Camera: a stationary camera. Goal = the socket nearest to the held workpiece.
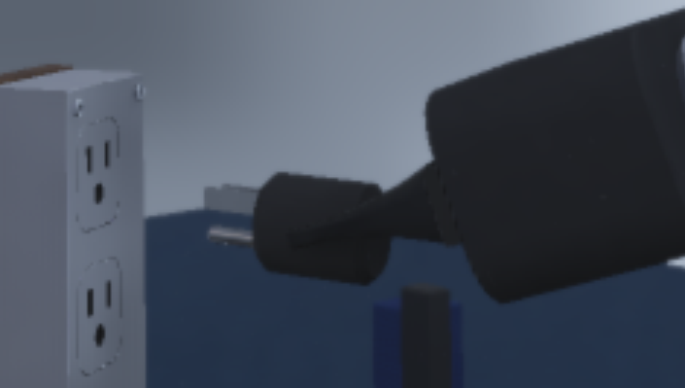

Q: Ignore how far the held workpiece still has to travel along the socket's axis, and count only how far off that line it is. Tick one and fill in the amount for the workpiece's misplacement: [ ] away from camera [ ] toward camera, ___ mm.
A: Away from camera, 3 mm
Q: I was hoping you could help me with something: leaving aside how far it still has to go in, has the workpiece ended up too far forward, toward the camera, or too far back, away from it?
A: back
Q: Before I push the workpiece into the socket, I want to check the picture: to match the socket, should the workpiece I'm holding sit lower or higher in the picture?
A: higher
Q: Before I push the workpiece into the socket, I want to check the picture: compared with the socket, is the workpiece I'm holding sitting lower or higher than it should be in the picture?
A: lower
